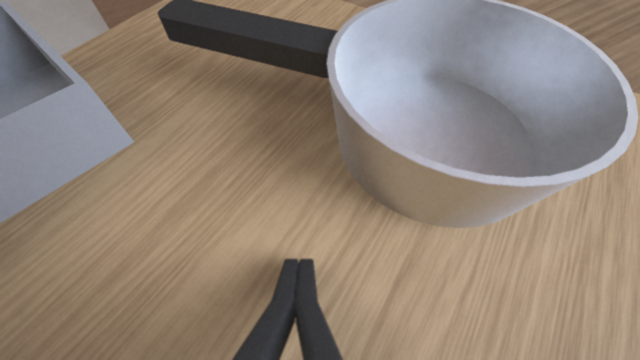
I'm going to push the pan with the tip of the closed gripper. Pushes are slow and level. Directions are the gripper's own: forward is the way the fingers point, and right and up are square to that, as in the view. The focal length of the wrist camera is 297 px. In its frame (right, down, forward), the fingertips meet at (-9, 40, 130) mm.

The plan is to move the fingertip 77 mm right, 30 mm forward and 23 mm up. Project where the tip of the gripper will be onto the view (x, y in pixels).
(452, 194)

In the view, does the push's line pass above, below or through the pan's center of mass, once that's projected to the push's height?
Below it

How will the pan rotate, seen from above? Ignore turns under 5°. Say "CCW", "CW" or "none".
CCW
